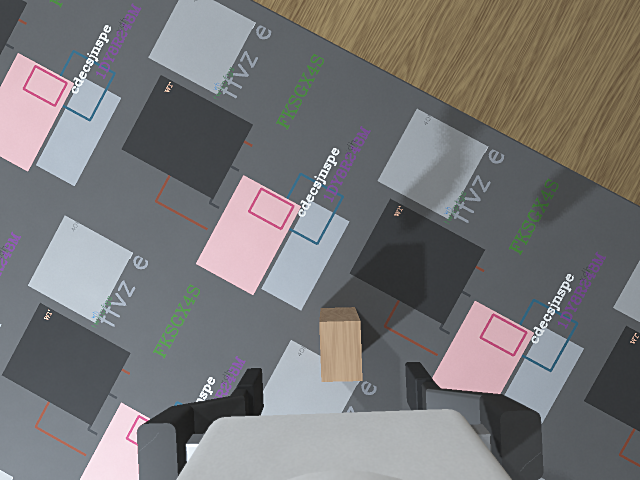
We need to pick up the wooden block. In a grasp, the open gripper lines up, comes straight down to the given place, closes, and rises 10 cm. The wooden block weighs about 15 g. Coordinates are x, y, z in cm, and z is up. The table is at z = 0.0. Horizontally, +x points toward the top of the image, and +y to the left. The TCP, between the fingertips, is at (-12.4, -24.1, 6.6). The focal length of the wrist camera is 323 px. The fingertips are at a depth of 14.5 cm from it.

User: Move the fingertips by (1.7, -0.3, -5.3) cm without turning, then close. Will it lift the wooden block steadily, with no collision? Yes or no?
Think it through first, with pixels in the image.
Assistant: Open fingertips: (285, 320) and (390, 316)
Their height above the table: 1.3 cm
Way in: clear.
The fingers overlap it by 2.2 cm from their tips.
Width at the pads: 2.2 cm
Once gripped, the pads press on it head-on.
Weight: about 15 g
Center of mass: (339, 341), 1.3 cm horizontally from the middle of where it's gripped
The pads can hold that.
Answer: Yes

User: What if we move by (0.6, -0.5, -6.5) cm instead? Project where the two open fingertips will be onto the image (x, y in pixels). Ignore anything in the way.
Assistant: (291, 332) and (389, 328)

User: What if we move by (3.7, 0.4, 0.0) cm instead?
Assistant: (254, 305) and (396, 299)

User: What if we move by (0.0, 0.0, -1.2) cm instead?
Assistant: (267, 376) and (399, 371)

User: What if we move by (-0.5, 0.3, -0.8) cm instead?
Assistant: (259, 389) and (394, 384)

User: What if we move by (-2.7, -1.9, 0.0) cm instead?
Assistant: (304, 448) and (447, 443)

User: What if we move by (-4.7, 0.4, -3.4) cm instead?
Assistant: (268, 442) and (384, 438)
